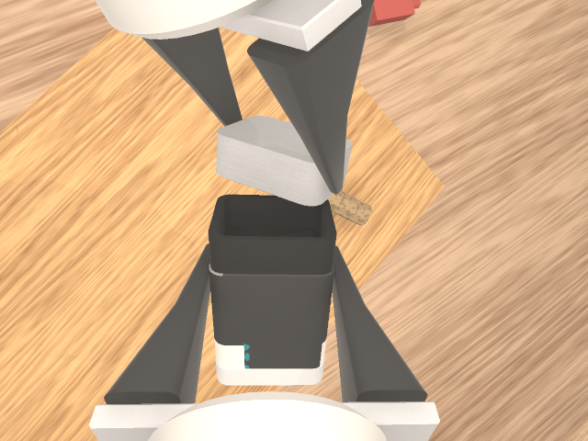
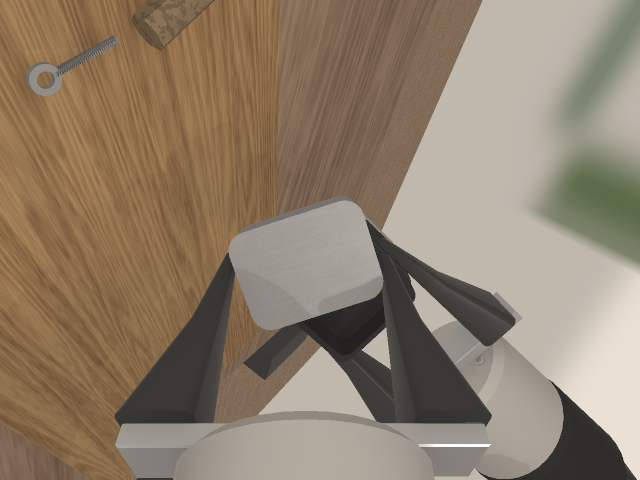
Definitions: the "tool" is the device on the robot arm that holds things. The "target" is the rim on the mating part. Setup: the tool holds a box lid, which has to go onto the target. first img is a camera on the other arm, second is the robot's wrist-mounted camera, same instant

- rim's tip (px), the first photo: [273, 215]
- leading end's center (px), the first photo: [281, 175]
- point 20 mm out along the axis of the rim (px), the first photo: [274, 166]
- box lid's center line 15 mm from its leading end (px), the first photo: [285, 143]
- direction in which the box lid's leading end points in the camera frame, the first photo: [-0.13, 0.86, 0.49]
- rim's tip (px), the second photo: [353, 305]
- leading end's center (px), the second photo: [307, 255]
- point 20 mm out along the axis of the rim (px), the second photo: [355, 327]
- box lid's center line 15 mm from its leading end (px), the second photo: [306, 264]
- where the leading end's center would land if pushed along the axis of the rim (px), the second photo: [307, 253]
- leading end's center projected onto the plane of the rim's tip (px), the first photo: [281, 182]

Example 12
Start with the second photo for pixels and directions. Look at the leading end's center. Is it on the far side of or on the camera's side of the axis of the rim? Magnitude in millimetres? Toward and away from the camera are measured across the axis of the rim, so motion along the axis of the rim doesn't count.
camera's side, 22.1 mm

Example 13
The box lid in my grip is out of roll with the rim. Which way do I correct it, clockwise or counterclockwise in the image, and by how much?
Counterclockwise, by 28°.

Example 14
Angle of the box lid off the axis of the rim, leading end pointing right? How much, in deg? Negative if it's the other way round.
-3

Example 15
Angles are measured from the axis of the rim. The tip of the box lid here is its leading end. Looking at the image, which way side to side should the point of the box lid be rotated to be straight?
Right

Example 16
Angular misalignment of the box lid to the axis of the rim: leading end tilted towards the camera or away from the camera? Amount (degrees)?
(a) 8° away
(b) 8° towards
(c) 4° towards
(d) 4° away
d

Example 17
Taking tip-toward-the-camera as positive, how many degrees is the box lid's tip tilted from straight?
-4 degrees

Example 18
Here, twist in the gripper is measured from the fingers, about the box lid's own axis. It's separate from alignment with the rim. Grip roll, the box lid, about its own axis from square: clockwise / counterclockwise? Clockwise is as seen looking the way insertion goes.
counterclockwise

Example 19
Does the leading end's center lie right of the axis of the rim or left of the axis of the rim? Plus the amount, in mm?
left, 19.5 mm
